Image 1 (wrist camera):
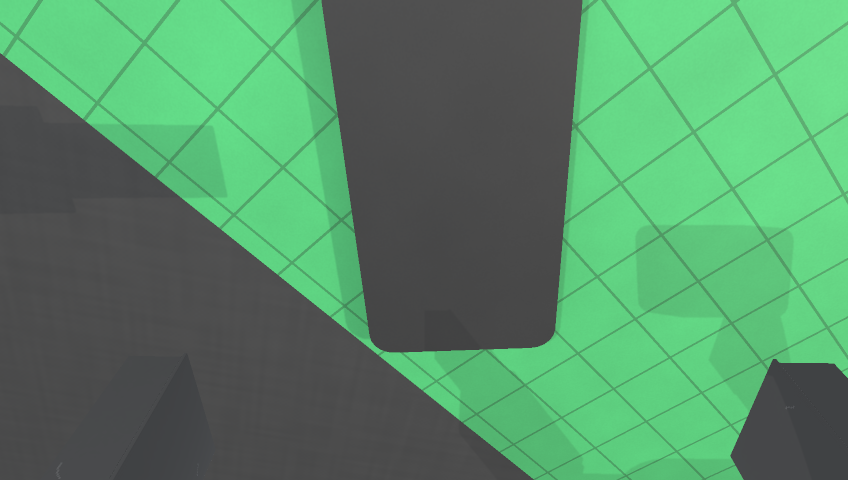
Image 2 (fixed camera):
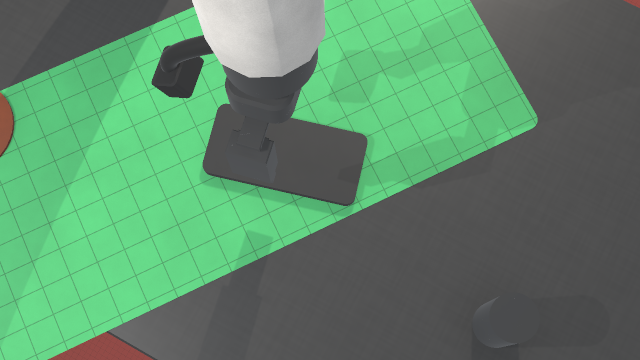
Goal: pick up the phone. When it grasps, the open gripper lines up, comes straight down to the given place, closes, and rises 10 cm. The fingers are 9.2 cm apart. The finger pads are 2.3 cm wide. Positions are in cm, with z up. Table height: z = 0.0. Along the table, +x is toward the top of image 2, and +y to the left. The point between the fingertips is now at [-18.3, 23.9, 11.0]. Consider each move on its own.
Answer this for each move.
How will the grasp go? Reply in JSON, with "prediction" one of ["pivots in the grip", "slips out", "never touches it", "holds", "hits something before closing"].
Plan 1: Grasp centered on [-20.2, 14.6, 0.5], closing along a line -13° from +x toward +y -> {"prediction": "never touches it"}
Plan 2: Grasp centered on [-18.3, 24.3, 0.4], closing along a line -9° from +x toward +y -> {"prediction": "holds"}
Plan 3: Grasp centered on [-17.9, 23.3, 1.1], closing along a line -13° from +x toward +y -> {"prediction": "never touches it"}
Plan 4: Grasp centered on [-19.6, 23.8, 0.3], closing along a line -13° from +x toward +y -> {"prediction": "hits something before closing"}
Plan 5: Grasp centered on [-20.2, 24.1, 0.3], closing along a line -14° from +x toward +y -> {"prediction": "hits something before closing"}
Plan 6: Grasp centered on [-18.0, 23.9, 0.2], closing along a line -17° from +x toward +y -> {"prediction": "holds"}
